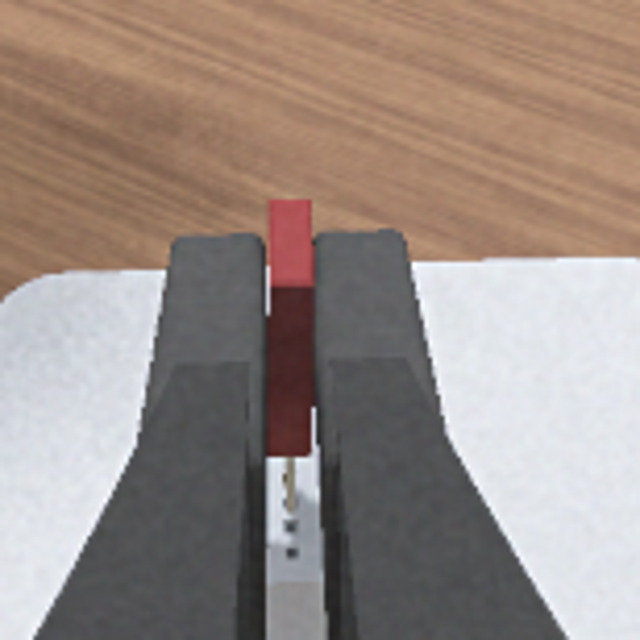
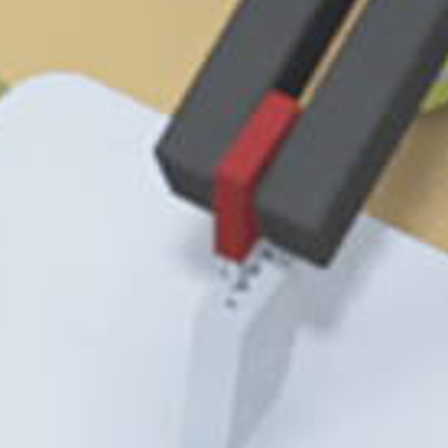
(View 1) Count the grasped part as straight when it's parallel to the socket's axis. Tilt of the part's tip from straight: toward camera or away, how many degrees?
Toward, 4°
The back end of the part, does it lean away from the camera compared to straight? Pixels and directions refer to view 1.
Yes
